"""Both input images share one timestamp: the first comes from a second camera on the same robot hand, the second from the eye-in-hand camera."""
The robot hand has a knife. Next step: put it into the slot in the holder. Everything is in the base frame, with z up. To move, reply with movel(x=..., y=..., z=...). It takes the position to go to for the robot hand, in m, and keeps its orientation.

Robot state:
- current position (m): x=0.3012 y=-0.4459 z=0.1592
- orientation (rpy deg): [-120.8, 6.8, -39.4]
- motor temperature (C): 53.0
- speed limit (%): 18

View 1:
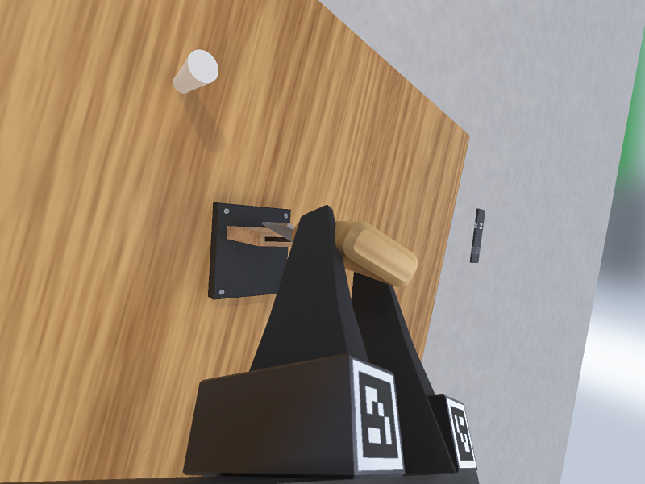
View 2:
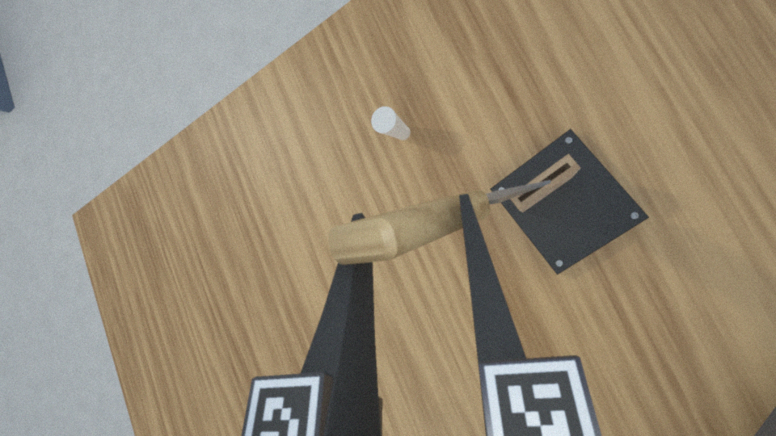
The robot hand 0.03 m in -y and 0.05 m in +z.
movel(x=0.3012, y=-0.4759, z=0.2092)
